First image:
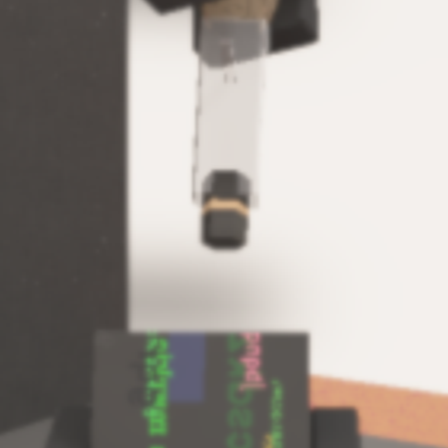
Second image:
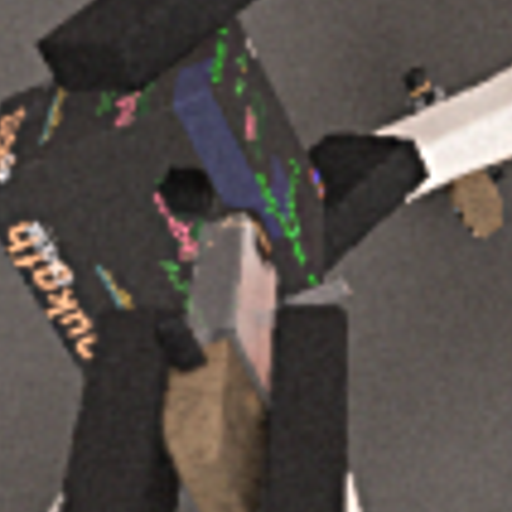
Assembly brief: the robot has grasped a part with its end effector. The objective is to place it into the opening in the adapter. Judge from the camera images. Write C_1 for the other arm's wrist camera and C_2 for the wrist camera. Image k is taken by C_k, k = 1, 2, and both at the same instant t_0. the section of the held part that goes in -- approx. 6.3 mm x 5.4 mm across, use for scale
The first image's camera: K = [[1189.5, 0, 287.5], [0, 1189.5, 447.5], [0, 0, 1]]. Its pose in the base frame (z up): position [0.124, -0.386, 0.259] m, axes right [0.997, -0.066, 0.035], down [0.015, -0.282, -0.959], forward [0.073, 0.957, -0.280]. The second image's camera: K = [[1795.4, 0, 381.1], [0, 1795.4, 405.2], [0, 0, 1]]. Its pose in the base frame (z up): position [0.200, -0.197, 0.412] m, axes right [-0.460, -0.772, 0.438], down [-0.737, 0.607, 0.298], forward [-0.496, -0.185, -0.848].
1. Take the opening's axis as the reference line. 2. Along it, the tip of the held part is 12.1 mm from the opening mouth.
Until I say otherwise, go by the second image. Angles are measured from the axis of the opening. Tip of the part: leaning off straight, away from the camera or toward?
Away

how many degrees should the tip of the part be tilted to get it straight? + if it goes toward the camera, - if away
+2°

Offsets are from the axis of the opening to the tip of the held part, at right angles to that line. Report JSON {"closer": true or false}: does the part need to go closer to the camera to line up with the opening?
{"closer": false}

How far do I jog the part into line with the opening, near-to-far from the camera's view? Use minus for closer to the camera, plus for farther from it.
+2.6 mm
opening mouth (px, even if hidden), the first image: [233, 349]
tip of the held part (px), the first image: [223, 244]
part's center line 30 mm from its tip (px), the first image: [234, 29]
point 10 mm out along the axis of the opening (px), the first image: [234, 277]
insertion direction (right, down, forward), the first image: [0.00, 0.98, -0.21]
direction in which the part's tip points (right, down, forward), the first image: [-0.04, 0.98, -0.19]
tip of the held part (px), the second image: [240, 230]
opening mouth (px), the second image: [186, 192]
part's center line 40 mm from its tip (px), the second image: [221, 431]
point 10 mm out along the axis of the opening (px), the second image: [180, 235]
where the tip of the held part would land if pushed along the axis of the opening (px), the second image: [245, 178]
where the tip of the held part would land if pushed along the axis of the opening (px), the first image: [222, 334]
